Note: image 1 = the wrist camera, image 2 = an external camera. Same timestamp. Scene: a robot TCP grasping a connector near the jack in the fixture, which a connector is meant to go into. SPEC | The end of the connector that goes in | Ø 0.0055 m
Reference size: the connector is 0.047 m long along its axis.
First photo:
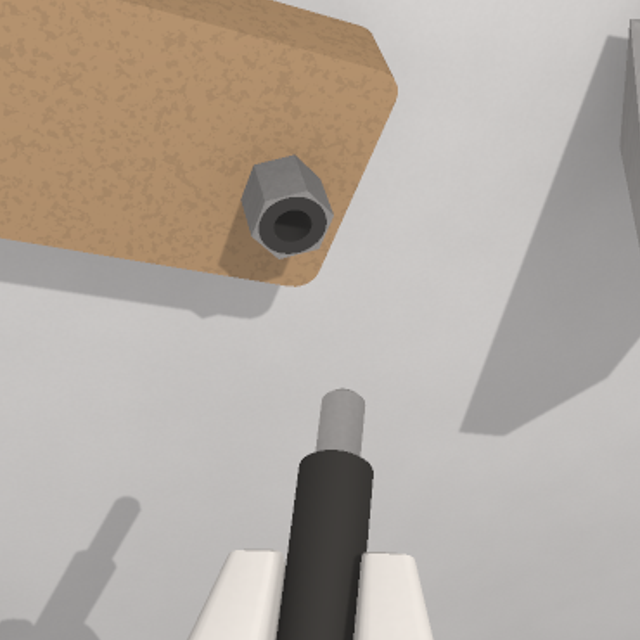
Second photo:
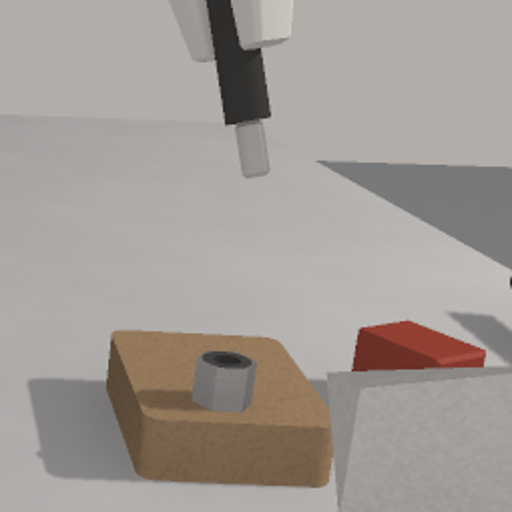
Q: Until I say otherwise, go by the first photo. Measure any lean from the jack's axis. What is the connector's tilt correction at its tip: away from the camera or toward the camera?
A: The tip needs 3° away from the camera.
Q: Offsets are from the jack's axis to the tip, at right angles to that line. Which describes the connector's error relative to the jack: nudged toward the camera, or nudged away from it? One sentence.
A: It's nudged toward the camera.
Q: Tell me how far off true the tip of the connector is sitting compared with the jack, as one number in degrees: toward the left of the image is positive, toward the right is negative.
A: -19°
